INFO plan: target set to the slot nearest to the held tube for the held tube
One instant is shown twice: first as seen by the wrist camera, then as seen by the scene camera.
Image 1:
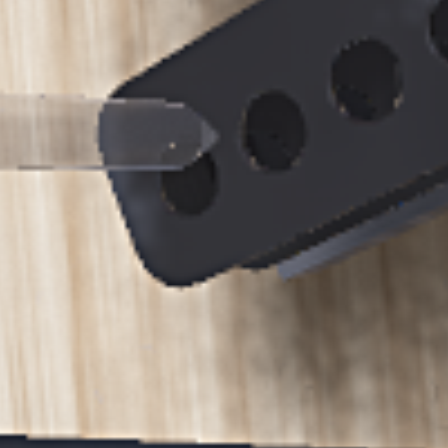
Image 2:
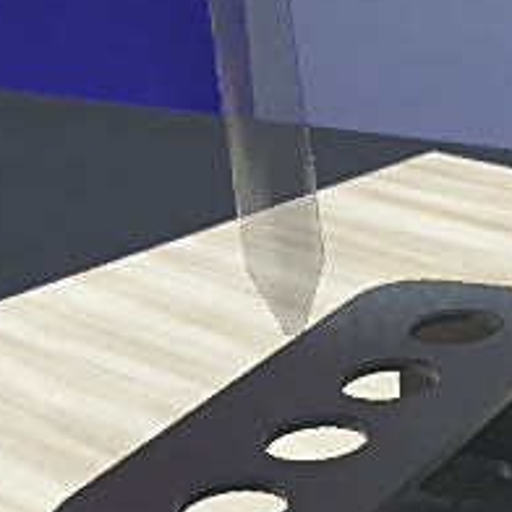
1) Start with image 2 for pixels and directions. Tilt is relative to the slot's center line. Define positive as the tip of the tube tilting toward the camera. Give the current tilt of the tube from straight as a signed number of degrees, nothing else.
3
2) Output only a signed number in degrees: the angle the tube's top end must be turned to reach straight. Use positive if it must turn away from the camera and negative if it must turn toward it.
-3
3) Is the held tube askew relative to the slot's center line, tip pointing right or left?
right
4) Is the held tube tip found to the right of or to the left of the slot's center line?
left
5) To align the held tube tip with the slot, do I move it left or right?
right
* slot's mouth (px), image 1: (270, 131)
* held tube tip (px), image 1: (210, 136)
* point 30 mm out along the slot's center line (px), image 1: (158, 142)
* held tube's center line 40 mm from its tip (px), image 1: (34, 132)
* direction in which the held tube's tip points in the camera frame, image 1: [0.56, 0.04, 0.83]
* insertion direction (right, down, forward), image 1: [0.56, -0.03, 0.83]
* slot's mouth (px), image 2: (315, 435)
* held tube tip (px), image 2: (294, 332)
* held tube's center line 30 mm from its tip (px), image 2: (263, 101)
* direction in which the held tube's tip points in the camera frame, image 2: [0.13, 0.99, 0.05]
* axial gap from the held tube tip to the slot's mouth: 14.4 mm
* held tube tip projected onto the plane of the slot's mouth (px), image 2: (304, 440)
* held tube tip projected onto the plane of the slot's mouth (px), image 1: (261, 131)
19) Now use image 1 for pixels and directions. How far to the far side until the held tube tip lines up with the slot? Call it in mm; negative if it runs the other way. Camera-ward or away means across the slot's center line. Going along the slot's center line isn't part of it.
-1.8
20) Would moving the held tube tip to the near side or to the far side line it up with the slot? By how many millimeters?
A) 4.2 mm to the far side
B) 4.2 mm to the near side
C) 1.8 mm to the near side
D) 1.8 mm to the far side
C
